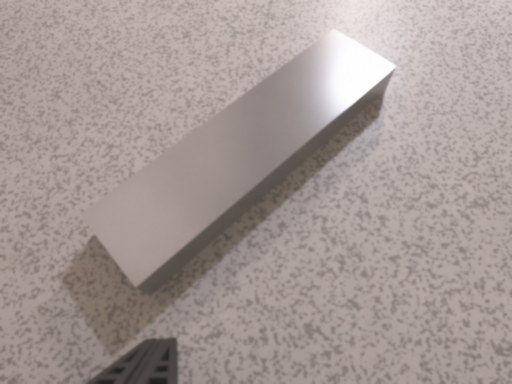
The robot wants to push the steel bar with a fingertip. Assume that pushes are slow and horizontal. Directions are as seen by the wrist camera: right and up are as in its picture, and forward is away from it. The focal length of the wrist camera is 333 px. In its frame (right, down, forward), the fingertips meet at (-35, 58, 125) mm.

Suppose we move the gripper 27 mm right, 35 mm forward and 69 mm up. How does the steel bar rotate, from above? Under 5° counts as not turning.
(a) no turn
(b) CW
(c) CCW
b
